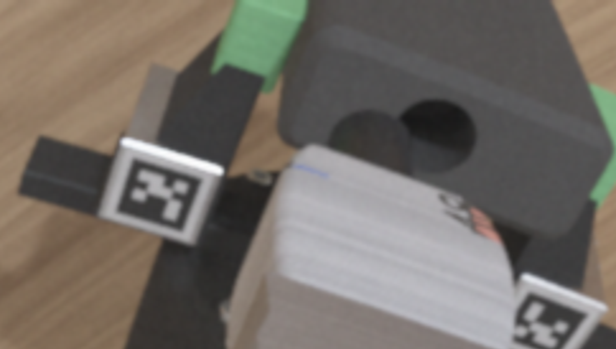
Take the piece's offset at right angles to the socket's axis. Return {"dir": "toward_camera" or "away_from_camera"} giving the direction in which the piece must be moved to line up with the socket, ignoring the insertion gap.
{"dir": "away_from_camera"}
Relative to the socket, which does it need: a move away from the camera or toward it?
away
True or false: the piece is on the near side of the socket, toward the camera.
True
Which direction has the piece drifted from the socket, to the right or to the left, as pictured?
It has drifted to the left.
